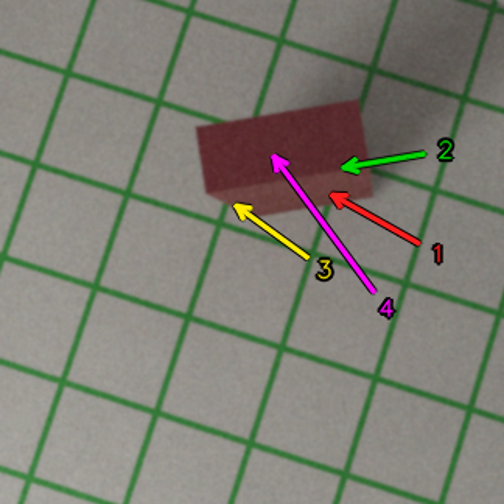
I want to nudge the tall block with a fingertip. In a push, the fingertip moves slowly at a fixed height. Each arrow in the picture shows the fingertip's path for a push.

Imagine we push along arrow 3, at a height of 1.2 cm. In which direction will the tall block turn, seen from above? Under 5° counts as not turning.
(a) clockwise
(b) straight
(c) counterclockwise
a
